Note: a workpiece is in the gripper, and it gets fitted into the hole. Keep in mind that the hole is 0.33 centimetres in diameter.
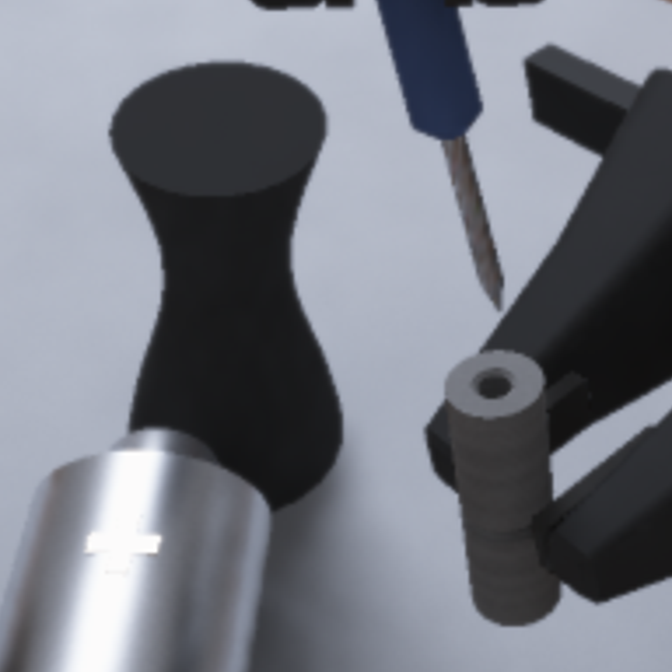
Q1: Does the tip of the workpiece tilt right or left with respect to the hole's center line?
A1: right
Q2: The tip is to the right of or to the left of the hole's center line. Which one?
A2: right
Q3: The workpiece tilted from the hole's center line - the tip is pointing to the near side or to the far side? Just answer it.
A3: near side
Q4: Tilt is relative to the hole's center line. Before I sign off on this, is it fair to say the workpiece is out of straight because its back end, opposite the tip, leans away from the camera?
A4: Yes
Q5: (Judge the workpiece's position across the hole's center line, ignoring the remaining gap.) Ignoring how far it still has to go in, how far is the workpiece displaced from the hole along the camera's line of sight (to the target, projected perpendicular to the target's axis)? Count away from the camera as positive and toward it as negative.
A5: +1 mm
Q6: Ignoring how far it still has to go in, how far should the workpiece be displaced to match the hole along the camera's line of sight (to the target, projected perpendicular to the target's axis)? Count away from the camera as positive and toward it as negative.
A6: -1 mm
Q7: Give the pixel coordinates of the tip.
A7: [499, 311]
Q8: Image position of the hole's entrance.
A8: [494, 383]
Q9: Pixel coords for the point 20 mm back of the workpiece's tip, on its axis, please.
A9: [449, 123]
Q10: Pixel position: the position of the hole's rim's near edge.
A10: [495, 395]
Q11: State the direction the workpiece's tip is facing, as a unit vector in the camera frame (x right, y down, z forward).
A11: [0.22, 0.88, 0.42]
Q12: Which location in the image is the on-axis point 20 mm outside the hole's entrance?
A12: [474, 208]
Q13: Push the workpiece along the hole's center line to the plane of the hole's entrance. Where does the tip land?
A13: [506, 376]
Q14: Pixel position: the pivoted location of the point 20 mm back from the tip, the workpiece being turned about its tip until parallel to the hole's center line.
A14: [480, 126]
